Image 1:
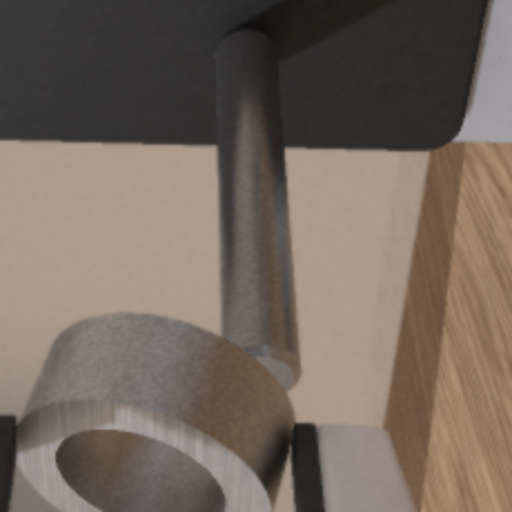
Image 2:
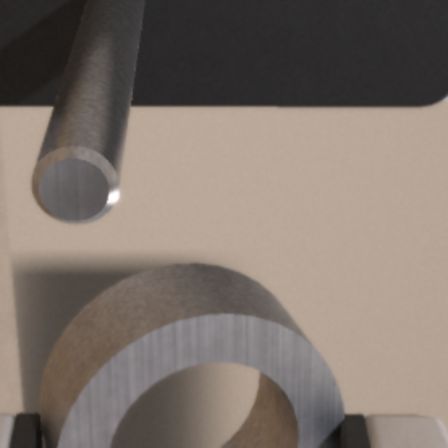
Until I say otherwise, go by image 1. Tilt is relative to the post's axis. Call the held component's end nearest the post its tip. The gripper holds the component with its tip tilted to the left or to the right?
The tip is tilted to the right.
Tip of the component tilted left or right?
Right
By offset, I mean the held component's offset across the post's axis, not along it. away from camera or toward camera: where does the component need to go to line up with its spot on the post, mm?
away from camera, 13.7 mm
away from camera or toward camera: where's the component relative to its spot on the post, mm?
toward camera, 13.7 mm
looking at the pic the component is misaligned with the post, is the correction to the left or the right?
to the right
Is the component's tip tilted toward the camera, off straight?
Yes.
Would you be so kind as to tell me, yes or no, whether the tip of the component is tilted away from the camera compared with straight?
No
